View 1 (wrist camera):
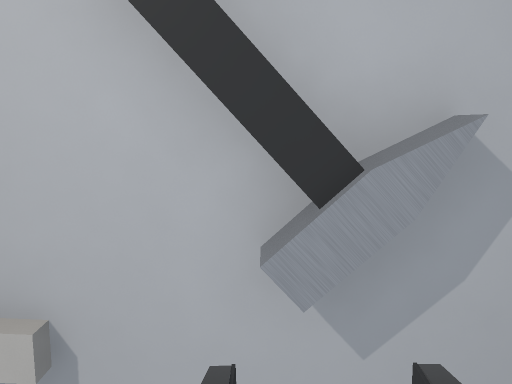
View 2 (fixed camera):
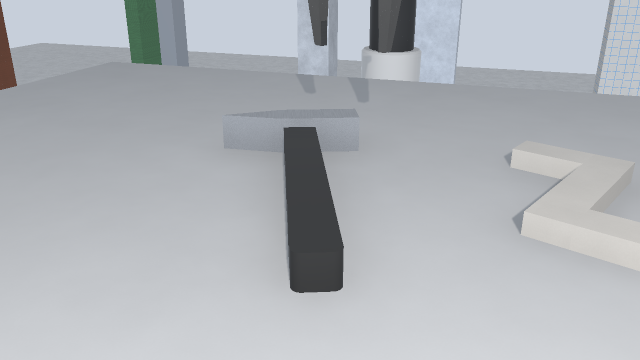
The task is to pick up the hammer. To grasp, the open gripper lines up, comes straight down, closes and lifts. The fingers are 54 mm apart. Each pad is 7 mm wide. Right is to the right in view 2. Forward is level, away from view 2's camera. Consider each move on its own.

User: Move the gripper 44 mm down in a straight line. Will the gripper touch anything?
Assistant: No

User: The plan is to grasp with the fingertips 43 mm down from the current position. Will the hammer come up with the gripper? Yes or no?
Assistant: No

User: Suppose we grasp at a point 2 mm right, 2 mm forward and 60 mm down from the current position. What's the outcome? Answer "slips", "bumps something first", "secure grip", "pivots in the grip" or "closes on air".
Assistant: slips

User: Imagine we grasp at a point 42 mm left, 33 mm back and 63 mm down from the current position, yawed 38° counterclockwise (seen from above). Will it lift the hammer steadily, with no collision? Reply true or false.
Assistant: true

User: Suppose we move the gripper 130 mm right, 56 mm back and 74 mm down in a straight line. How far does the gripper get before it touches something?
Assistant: About 141 mm

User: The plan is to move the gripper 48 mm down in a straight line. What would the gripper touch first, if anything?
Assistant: Nothing

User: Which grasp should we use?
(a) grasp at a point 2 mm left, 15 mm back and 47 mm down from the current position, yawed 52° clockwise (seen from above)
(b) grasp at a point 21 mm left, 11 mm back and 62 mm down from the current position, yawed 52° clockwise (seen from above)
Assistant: (b)

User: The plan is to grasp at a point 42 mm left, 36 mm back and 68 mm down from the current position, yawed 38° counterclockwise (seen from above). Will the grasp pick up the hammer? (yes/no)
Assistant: yes
